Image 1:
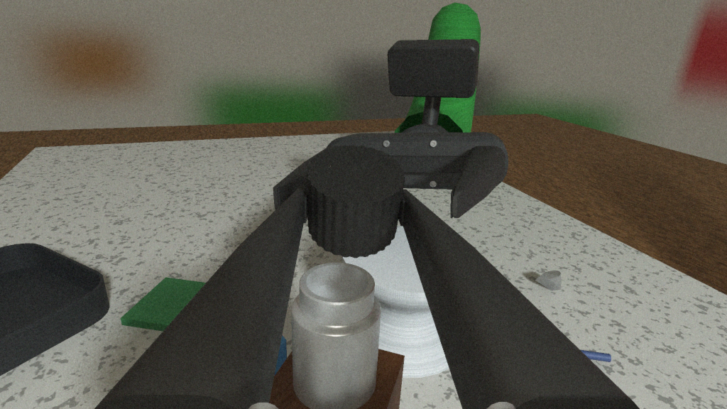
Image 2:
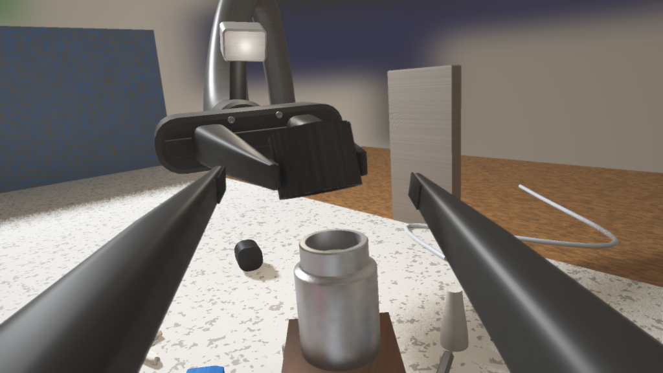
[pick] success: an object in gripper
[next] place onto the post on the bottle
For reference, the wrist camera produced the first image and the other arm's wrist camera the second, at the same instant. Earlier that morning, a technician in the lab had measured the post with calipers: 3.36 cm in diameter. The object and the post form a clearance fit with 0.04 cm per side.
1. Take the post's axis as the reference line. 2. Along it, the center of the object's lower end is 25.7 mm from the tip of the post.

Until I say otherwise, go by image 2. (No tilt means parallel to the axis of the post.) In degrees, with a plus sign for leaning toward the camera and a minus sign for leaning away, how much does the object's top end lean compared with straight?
-16°
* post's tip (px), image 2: (333, 240)
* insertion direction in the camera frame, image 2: [0.07, 0.97, 0.23]
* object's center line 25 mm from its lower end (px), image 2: (310, 138)
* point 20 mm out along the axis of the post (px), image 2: (330, 200)
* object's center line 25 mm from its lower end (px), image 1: (355, 178)

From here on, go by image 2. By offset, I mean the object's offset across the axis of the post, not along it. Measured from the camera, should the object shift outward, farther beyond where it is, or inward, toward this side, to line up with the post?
Outward

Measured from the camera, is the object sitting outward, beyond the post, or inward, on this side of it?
Inward
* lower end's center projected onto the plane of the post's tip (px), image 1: (350, 276)
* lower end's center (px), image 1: (352, 225)
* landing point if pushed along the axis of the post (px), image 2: (325, 245)
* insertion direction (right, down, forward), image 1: [-0.05, 0.92, 0.38]

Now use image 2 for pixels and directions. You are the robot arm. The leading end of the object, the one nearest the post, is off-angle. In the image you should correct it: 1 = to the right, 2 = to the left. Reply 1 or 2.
2

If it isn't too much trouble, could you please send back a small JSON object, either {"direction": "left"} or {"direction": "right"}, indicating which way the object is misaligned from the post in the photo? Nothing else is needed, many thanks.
{"direction": "left"}

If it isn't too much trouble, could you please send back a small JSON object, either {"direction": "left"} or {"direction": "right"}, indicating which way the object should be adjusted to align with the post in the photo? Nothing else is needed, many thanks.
{"direction": "right"}
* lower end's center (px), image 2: (321, 192)
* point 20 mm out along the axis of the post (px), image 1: (338, 240)
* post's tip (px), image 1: (337, 280)
